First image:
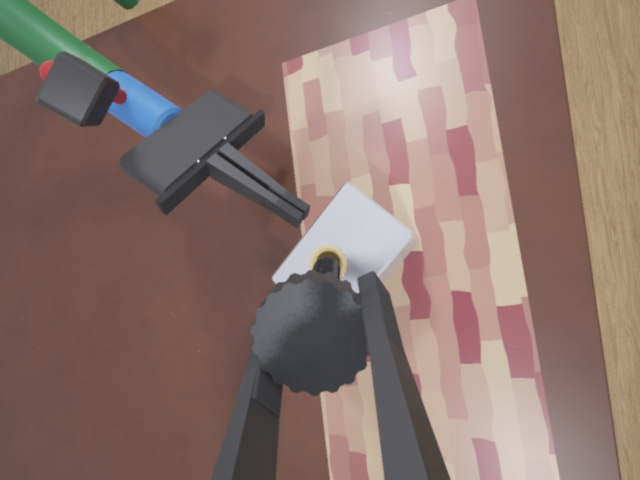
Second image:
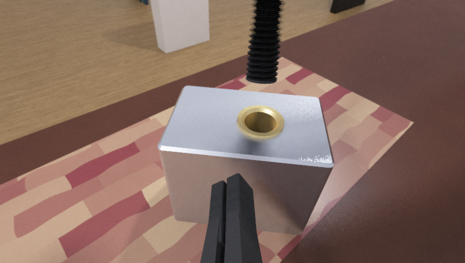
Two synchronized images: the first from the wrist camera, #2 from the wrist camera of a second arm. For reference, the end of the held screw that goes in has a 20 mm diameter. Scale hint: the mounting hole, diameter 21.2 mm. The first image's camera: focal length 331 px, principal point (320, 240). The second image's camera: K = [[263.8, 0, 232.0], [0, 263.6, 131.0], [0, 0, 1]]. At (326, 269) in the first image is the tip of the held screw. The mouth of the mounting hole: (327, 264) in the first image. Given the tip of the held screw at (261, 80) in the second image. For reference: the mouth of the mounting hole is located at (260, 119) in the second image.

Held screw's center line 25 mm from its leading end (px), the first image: (324, 279)
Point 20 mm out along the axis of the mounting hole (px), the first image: (318, 264)
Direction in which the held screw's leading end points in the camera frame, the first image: [0.07, -0.16, 0.98]
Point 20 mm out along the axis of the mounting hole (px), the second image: (264, 94)
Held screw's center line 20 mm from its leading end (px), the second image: (264, 46)
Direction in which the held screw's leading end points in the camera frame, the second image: [-0.05, 0.91, 0.41]
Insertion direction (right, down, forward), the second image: [-0.03, 0.73, 0.69]
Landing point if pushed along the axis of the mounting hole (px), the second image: (257, 111)
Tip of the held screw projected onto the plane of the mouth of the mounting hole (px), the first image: (336, 268)

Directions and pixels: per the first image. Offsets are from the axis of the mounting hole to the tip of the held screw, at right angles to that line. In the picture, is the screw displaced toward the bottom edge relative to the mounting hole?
Yes

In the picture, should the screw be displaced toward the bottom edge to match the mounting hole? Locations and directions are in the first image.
No

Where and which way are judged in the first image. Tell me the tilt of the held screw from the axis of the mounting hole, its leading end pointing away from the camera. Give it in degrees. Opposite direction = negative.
14.3

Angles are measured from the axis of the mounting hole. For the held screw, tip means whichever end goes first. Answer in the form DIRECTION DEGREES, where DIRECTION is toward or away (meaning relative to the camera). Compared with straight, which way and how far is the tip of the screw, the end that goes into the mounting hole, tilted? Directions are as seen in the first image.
away 14.3

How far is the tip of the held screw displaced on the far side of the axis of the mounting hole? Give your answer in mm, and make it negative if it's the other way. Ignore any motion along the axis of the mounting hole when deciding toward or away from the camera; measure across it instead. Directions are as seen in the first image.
-7.6

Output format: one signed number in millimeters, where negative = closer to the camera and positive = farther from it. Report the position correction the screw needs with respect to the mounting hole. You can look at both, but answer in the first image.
7.6

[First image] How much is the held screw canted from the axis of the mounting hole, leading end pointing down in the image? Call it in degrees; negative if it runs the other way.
-13.2

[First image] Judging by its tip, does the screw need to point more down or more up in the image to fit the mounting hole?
down
